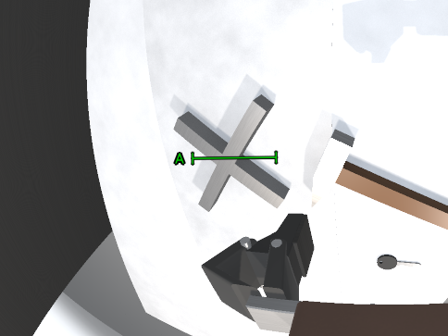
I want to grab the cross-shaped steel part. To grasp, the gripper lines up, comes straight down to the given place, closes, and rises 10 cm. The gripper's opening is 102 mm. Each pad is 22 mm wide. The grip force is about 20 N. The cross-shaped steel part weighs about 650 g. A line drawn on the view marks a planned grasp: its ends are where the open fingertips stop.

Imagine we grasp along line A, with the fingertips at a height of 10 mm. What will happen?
It's held firmly, and lifts cleanly.
